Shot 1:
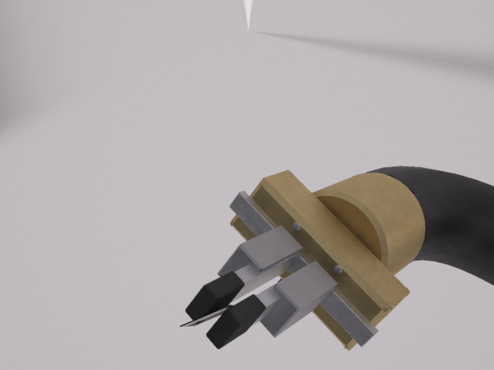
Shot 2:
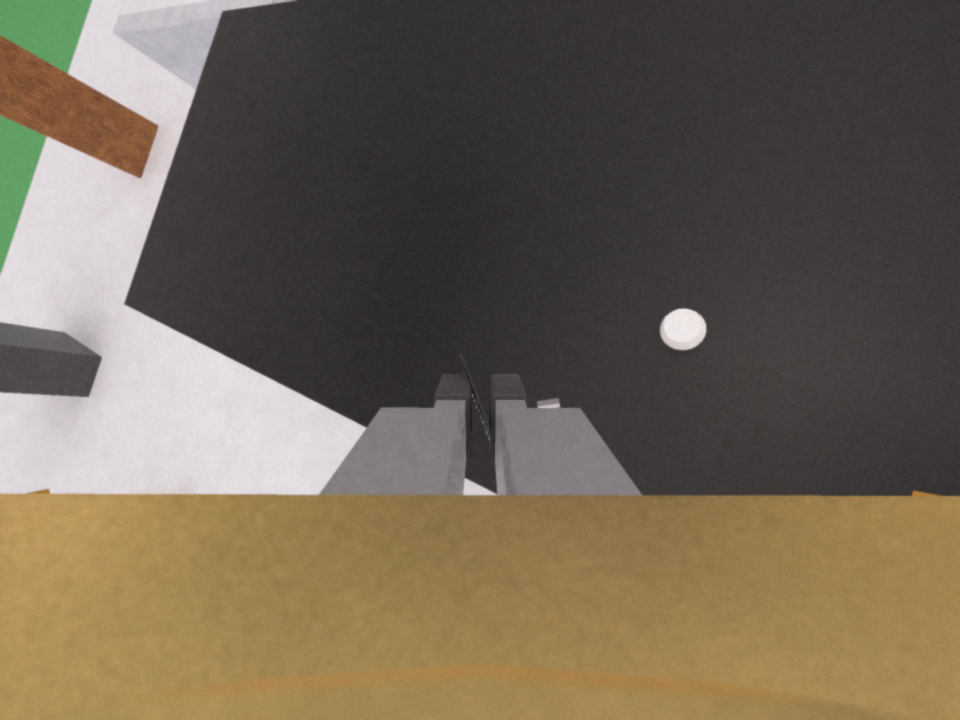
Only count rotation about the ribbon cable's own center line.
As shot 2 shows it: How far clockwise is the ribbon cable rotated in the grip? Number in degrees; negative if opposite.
-21
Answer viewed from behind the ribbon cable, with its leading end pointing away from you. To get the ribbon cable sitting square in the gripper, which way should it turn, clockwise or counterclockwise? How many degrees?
clockwise, 21°
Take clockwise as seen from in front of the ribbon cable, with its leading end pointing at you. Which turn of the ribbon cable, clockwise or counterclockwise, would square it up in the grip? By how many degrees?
counterclockwise, 21°
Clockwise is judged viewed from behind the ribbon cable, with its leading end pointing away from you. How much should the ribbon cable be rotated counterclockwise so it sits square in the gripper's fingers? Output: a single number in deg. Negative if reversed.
-21
